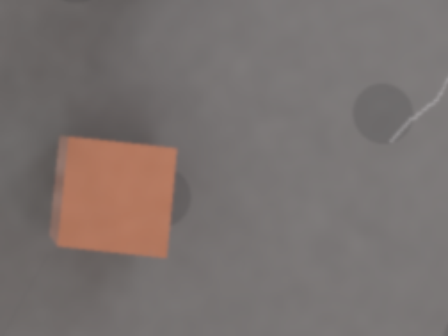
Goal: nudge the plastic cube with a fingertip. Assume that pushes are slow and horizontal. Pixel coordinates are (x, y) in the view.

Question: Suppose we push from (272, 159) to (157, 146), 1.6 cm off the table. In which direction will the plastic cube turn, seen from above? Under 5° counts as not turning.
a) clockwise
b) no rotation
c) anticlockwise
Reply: c
